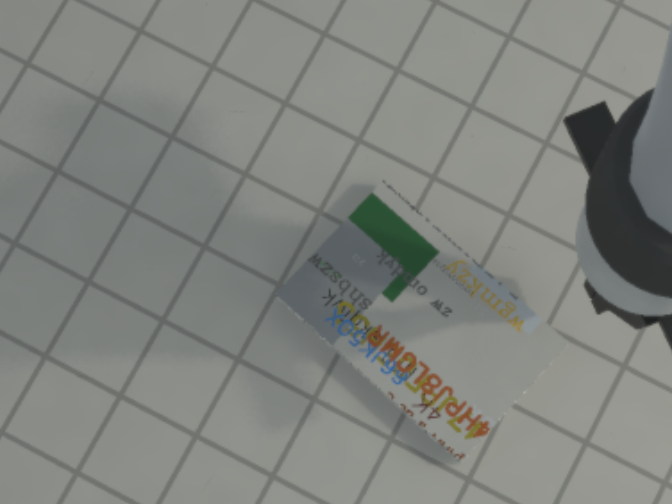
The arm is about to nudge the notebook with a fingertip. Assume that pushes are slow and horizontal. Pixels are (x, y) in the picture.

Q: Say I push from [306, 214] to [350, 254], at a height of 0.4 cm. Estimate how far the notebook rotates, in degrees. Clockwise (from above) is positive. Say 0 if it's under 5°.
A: 0
